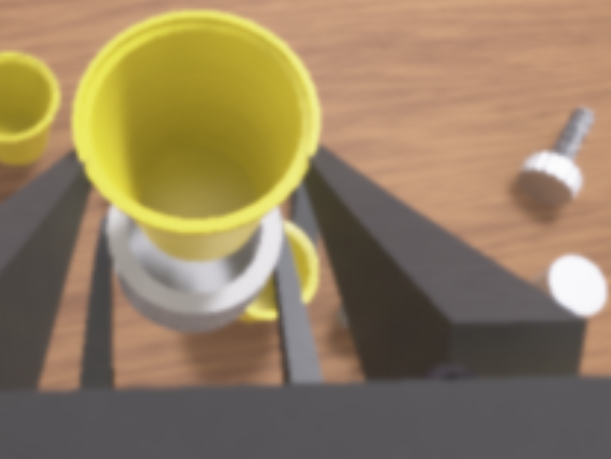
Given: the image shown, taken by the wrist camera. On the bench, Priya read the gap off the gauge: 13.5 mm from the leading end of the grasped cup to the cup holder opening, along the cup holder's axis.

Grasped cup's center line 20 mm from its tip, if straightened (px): [203, 168]
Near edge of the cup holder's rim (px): [185, 292]
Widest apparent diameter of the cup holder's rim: 135 px
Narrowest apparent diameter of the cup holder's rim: 128 px
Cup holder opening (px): [195, 226]
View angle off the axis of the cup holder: 18°
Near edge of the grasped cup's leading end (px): [189, 262]
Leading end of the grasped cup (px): [198, 202]
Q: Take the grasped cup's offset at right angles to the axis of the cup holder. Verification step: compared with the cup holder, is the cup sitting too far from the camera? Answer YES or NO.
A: YES
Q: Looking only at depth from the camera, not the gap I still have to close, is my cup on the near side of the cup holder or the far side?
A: It's on the far side.
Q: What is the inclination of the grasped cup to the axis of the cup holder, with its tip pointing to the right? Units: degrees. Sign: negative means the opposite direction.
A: 3
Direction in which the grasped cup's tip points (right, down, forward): [-0.01, 0.39, 0.92]
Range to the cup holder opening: 18.2 cm
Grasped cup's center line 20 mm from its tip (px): [197, 168]
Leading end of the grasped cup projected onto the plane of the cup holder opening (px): [195, 220]
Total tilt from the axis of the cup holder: 3°
